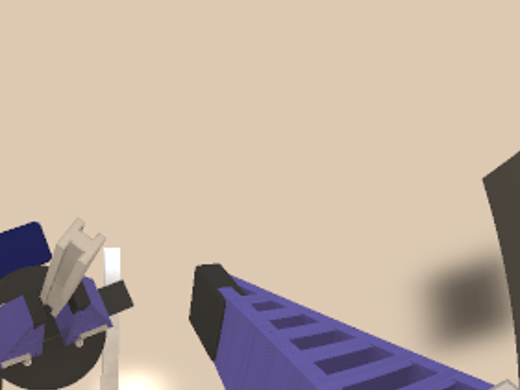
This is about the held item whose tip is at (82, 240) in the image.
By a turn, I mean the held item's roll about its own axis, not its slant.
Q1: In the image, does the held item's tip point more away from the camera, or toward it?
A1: Toward
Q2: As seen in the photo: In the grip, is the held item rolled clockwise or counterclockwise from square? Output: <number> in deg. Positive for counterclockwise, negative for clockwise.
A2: 32
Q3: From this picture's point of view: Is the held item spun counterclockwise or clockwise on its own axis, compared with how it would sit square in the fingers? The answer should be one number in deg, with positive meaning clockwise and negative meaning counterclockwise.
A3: -32
